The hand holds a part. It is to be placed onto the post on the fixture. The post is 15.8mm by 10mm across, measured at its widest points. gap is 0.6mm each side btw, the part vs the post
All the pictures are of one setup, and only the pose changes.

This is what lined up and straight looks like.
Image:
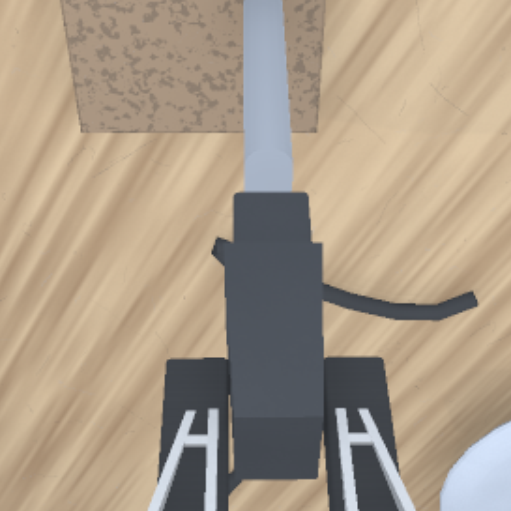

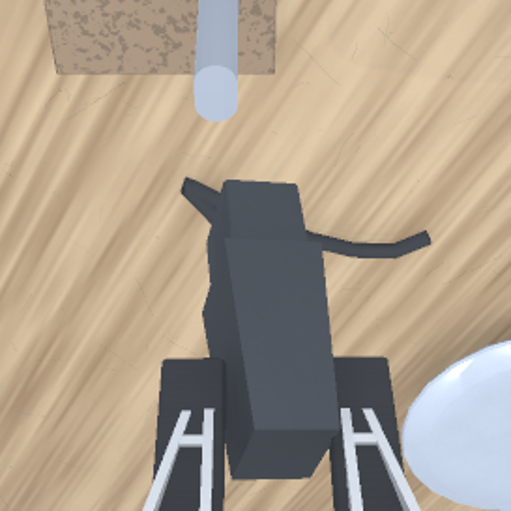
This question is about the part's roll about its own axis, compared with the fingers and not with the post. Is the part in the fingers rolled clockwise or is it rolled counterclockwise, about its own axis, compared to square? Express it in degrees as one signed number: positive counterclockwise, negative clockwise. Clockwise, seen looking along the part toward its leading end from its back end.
-12
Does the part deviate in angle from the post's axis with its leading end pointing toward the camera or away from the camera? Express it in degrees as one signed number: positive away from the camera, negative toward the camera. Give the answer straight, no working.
-7
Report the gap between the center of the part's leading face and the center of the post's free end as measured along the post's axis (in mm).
45.1
